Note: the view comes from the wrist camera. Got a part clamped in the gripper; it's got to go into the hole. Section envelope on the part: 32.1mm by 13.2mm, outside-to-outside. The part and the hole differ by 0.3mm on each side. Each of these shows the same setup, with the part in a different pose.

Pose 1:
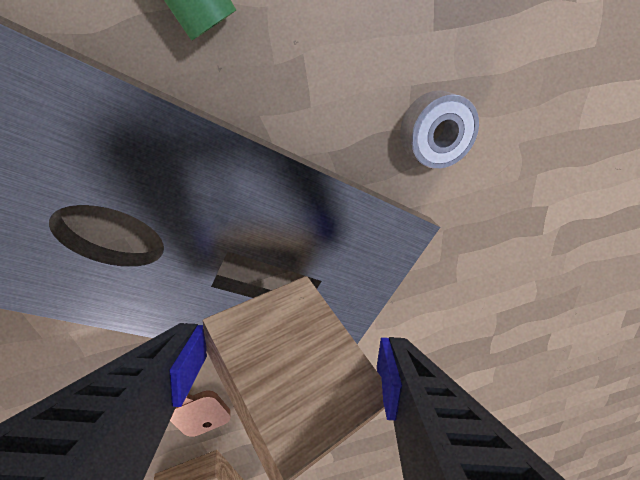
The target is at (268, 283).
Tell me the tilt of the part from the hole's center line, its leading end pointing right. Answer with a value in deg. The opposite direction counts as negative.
-22
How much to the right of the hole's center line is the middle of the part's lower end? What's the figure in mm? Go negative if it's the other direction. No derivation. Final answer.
-4.5
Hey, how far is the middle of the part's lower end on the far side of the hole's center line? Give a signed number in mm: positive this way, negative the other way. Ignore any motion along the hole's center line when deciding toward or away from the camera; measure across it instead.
-1.2
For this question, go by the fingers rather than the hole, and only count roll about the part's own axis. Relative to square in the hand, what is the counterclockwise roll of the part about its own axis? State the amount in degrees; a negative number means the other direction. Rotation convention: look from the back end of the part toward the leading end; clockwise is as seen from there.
-12
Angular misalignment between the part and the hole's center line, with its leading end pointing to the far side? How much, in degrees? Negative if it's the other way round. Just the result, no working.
-23
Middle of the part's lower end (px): (256, 307)
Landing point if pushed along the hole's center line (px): (254, 282)

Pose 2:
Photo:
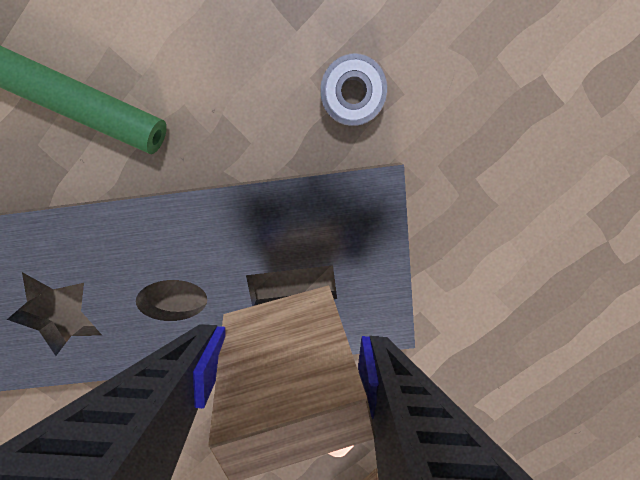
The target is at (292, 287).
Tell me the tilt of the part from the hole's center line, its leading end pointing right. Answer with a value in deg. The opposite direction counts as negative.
-13
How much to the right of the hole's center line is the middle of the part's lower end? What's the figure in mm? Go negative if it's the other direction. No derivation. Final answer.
-1.0
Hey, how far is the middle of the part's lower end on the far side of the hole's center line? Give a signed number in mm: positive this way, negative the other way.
-2.3
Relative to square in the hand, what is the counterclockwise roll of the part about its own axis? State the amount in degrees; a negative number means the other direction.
16
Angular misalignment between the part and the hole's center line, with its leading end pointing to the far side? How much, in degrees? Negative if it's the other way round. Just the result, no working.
-7
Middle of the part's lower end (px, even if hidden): (282, 315)
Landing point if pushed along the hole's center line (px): (290, 281)

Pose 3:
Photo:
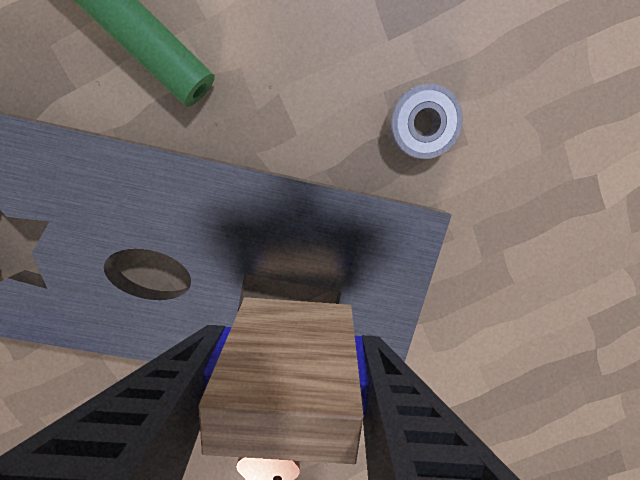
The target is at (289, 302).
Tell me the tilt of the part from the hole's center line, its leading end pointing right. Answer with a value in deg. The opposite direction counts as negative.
2
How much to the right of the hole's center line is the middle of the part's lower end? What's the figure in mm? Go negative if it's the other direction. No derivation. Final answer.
3.0
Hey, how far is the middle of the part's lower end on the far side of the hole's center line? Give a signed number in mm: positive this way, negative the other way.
0.3
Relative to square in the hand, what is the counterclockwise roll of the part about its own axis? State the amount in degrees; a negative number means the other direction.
0
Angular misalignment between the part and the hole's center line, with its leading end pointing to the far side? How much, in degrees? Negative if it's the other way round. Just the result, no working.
-6
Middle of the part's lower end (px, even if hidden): (297, 318)
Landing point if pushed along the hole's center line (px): (298, 303)

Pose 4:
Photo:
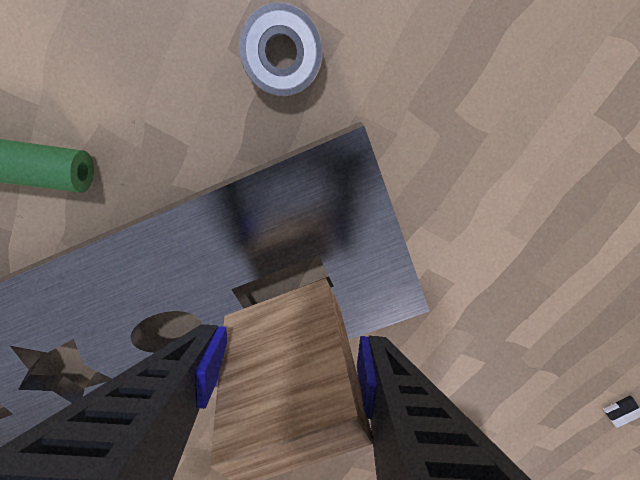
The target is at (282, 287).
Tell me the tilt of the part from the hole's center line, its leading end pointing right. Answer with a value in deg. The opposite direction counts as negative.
-6
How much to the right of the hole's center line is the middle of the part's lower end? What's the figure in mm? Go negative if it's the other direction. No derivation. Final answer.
0.8
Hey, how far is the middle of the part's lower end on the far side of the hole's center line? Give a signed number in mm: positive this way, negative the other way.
-3.2
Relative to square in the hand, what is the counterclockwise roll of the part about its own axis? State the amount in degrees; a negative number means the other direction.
24
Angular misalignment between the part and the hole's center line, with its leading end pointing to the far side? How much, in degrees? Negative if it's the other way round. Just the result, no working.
-8
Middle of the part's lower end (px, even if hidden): (283, 310)
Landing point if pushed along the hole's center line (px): (285, 280)

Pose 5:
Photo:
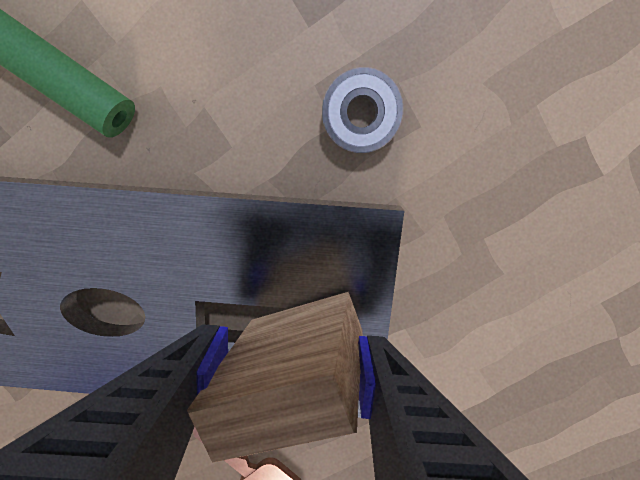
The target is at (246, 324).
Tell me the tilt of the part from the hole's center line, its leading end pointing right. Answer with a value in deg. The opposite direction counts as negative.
5
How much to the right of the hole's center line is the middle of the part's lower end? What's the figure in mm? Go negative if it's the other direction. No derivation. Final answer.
17.6
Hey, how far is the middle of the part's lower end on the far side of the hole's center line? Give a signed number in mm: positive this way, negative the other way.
-7.6
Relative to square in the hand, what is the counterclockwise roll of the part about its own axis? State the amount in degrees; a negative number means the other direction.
24
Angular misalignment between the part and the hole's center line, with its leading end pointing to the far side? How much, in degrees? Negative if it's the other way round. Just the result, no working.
1
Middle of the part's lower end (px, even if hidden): (306, 324)
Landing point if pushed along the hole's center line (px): (306, 322)

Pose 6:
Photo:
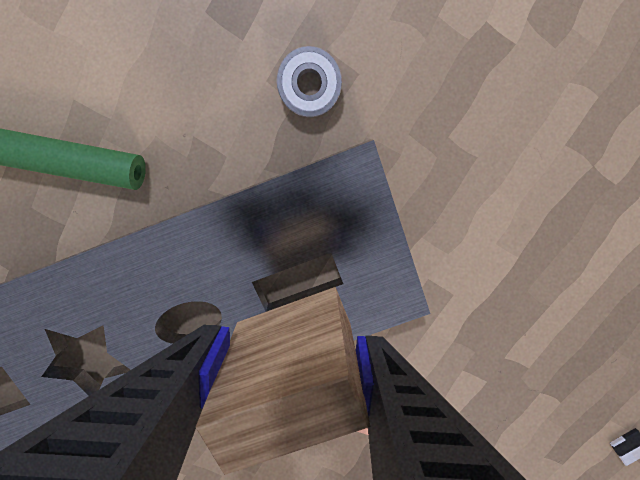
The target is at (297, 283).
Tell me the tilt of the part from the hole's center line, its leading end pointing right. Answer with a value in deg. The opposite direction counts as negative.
0
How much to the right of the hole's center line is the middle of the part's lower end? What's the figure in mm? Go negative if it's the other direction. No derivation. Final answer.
0.0
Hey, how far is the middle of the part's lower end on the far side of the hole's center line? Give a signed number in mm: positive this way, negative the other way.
0.2
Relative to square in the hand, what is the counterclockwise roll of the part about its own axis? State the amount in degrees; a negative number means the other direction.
25
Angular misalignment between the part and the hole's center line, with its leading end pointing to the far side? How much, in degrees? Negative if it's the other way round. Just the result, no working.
0
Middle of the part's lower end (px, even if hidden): (294, 322)
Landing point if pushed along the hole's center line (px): (297, 283)

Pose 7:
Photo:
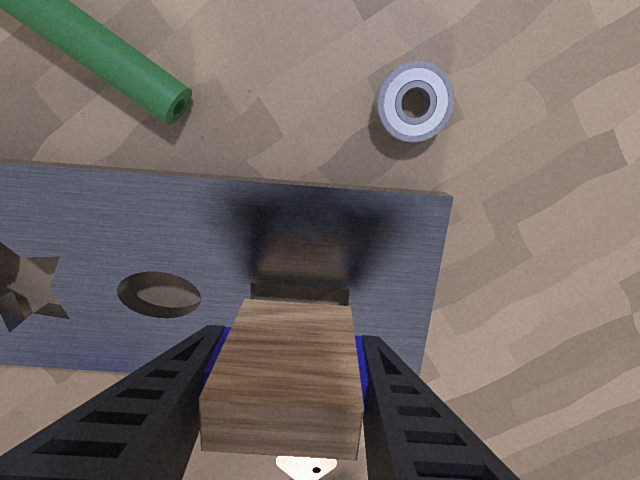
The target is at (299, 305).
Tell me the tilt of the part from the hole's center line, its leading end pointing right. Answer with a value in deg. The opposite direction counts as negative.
0
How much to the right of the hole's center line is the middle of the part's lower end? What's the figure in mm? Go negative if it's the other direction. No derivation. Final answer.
0.0
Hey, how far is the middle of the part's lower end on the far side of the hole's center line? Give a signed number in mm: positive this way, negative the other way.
0.0
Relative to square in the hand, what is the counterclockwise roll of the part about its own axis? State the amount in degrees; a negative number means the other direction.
0
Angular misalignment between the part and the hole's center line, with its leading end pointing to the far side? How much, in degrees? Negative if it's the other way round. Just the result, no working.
0
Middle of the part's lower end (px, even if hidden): (296, 320)
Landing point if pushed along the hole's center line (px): (299, 305)

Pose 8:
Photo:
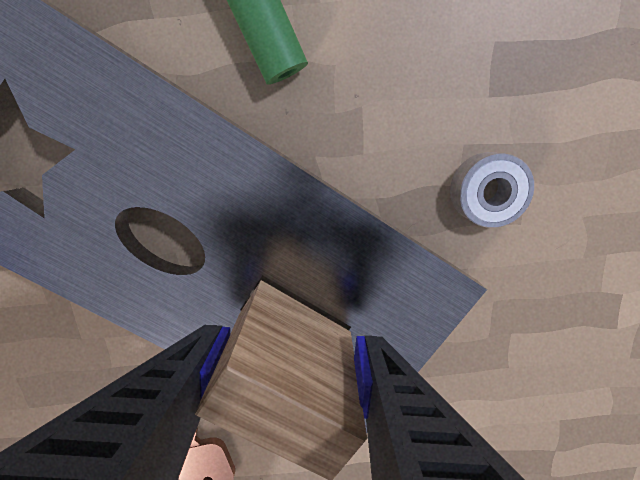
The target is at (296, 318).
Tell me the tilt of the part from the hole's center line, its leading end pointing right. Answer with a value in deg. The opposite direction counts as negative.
0
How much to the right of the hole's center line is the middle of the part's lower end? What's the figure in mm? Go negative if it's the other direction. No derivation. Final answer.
-0.1
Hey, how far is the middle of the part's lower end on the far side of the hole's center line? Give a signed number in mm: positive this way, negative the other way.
0.0
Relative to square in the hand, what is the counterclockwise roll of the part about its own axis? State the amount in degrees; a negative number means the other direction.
-29
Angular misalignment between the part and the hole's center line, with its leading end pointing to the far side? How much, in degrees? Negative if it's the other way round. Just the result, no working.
0
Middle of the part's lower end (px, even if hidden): (295, 322)
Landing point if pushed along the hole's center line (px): (296, 318)
